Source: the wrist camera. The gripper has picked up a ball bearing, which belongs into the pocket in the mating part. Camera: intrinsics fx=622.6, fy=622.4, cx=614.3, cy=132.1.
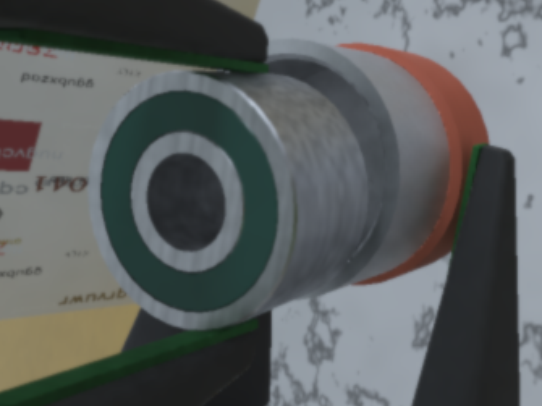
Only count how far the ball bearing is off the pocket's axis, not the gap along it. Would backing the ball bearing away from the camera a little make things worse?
No
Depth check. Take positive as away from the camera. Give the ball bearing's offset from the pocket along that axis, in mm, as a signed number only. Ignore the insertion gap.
-1.2
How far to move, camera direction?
1.2 mm away from the camera.
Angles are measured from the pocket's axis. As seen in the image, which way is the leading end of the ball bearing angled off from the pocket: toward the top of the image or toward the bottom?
top
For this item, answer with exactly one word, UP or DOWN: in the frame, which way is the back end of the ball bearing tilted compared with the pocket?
DOWN
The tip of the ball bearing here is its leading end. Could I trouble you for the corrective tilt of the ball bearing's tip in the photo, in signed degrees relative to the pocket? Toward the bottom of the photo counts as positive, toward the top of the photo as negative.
+3.3°
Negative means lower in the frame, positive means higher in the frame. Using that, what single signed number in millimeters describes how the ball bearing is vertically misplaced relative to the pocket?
-2.5 mm
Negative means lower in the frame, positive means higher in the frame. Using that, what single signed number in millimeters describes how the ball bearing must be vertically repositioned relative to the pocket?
+2.5 mm
